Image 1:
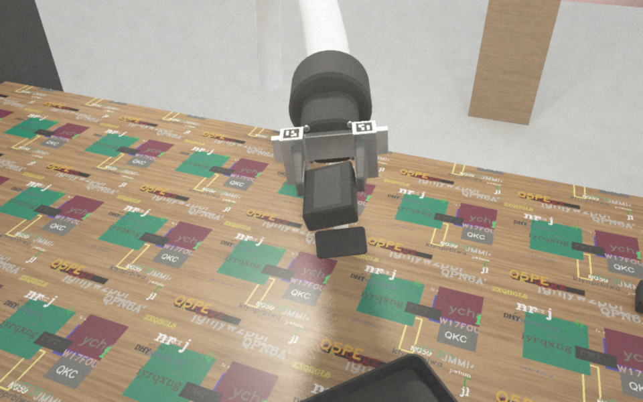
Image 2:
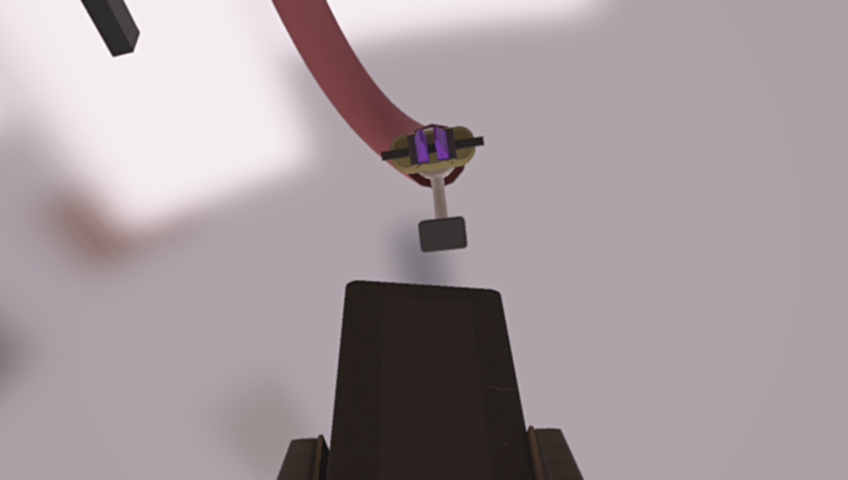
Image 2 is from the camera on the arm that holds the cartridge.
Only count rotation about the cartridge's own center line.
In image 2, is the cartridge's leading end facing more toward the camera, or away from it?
away

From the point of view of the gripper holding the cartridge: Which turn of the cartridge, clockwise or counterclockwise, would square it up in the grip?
counterclockwise

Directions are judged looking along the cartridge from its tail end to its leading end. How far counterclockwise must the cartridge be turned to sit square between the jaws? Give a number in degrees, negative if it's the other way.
+10.0
